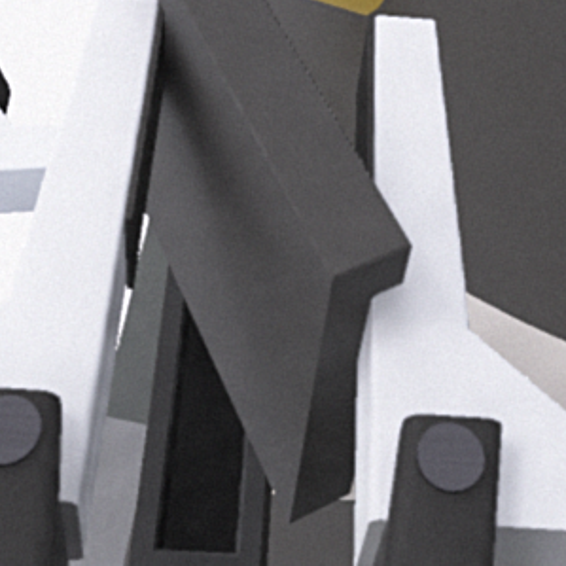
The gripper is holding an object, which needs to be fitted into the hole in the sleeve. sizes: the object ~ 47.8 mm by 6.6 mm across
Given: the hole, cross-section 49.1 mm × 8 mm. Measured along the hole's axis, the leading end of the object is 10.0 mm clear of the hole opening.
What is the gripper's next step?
Twist the object 29° clockwise, as seen from its rear end. Shift the object 3 mm farther from the camera. Then push it straight in.
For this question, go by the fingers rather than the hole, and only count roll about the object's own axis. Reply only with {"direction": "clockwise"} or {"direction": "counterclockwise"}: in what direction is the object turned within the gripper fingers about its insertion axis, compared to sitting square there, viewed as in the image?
{"direction": "counterclockwise"}
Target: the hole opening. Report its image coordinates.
[219, 322]
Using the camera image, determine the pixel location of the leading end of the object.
[220, 301]
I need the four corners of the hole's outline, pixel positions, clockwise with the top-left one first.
[205, 139], [268, 143], [236, 552], [156, 548]
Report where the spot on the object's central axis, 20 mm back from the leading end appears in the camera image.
[226, 198]
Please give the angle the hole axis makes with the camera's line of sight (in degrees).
27
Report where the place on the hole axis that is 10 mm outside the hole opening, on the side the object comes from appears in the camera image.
[222, 277]
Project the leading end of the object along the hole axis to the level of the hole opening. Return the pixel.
[217, 345]
